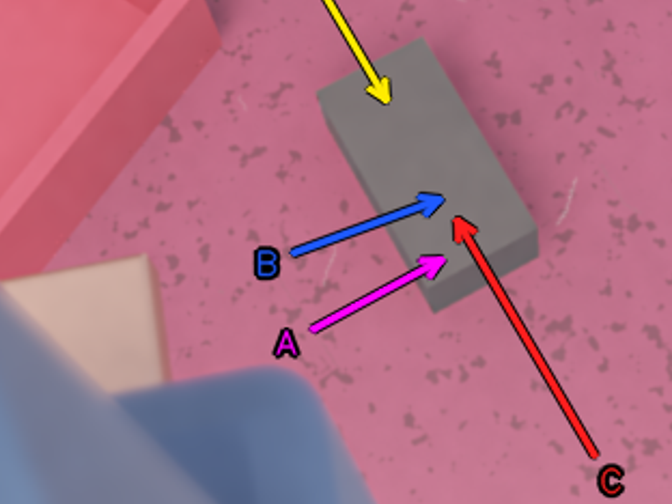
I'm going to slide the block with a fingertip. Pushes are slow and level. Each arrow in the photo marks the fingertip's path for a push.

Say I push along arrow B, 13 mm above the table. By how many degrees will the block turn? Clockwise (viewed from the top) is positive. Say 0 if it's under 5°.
-23
